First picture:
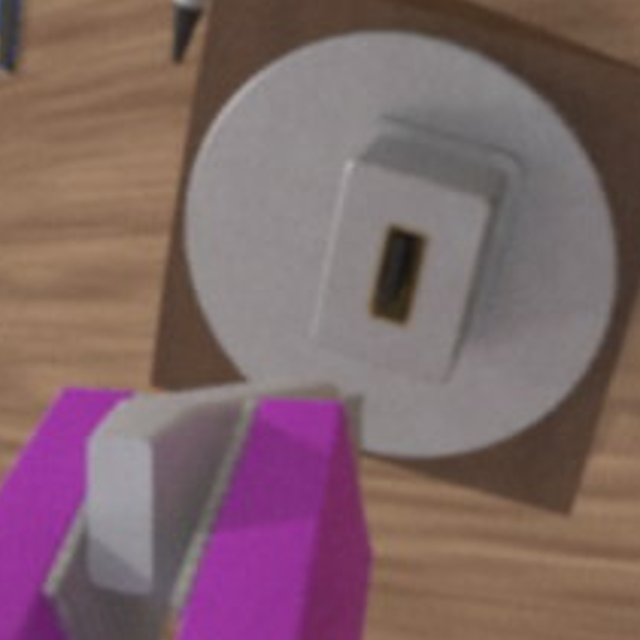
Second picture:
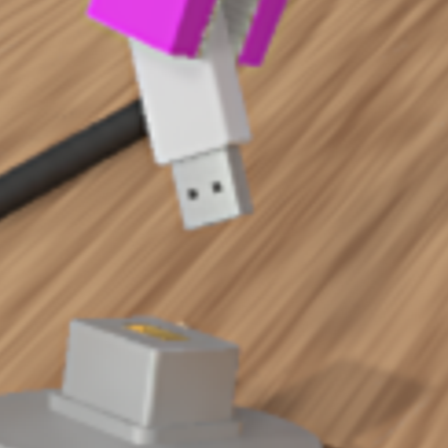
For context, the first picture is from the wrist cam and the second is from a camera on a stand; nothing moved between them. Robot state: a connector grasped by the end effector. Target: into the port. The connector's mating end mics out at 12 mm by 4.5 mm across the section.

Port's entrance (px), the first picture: [397, 276]
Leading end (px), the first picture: [344, 444]
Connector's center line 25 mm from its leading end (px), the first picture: [256, 472]
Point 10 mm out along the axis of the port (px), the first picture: [378, 305]
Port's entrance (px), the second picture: [155, 332]
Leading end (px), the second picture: [220, 222]
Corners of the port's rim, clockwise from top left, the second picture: [122, 325], [146, 324], [188, 339], [164, 340]
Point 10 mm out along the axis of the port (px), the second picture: [162, 275]
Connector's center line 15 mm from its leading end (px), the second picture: [201, 136]
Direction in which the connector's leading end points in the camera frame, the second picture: [0.23, 0.97, -0.09]
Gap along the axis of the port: 21.5 mm
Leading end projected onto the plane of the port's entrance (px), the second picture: [204, 346]
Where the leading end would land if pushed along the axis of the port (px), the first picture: [388, 366]
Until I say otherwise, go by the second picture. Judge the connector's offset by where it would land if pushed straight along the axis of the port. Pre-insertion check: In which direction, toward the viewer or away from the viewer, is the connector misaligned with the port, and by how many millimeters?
Toward the viewer, 9.2 mm
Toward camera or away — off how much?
9.2 mm toward the camera.
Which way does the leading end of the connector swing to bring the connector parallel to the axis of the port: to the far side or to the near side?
Far side
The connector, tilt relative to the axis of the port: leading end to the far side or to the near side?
Near side
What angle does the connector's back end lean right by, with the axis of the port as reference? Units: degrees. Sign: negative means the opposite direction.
-19
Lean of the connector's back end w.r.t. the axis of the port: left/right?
Left
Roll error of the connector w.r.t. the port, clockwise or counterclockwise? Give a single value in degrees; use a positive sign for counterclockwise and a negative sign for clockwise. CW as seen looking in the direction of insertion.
15
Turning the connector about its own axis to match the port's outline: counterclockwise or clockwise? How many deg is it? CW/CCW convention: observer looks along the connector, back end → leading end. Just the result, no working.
15° clockwise
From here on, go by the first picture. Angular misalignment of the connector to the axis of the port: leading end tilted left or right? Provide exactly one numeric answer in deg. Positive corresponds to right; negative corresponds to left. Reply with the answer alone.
4
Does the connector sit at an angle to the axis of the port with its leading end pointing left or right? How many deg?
4° right
